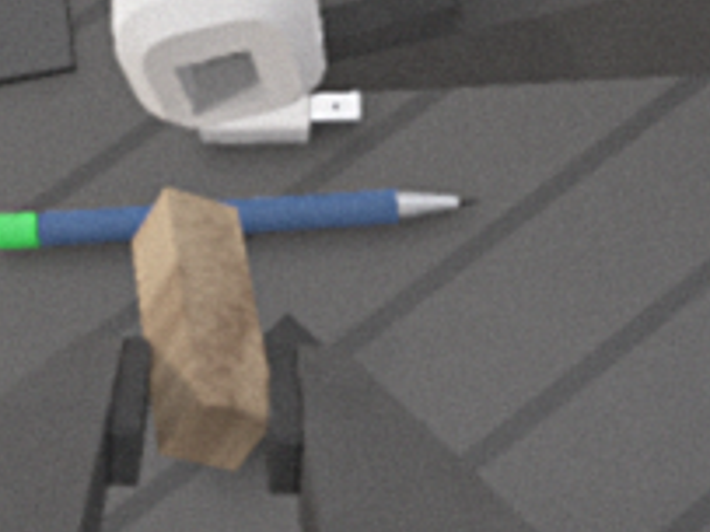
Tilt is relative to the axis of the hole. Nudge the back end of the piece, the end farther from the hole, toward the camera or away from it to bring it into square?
Away from it
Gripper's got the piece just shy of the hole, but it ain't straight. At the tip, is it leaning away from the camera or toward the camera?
Away
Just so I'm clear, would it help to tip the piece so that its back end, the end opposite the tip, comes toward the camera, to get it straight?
No
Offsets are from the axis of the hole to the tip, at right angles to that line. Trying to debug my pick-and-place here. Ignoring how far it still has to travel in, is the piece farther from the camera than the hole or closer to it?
Farther
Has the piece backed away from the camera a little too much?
Yes
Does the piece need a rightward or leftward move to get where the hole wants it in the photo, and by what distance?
Rightward, 4.4 mm
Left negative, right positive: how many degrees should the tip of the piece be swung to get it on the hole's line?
4°
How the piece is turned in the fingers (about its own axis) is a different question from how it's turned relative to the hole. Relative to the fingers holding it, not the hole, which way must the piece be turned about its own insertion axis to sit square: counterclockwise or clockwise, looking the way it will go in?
Counterclockwise
